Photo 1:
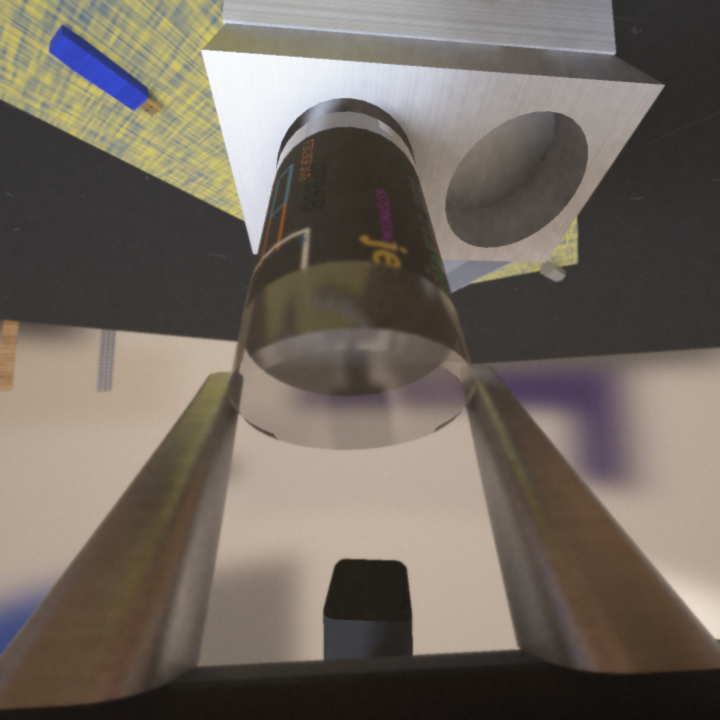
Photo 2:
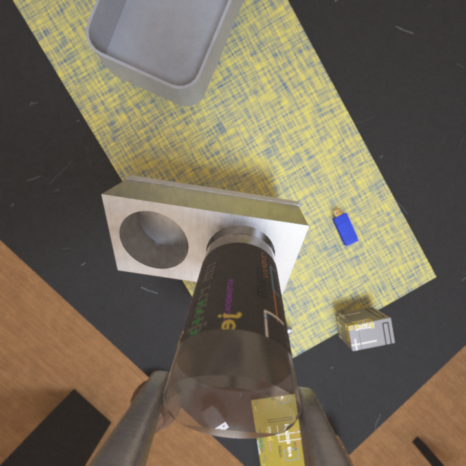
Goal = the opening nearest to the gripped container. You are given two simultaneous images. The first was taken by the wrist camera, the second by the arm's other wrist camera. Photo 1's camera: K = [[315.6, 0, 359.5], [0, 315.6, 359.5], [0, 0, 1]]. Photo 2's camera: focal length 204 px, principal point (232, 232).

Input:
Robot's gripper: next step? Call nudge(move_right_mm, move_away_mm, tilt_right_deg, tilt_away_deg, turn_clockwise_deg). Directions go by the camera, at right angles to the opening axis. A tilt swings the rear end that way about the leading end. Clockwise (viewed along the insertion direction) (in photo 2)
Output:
nudge(0.0, -0.1, 0, 0, 0)
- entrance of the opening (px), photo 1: (346, 183)
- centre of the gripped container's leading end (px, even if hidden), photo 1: (347, 193)
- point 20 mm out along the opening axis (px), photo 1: (347, 217)
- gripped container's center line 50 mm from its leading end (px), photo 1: (350, 303)
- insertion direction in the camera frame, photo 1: [-0.04, -0.83, 0.56]
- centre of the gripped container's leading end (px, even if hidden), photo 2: (239, 261)
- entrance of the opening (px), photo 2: (240, 255)
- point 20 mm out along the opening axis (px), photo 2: (238, 276)
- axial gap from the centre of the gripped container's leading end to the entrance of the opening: 6.2 mm
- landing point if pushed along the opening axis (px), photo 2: (240, 255)
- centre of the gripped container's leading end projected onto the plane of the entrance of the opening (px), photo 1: (346, 183)
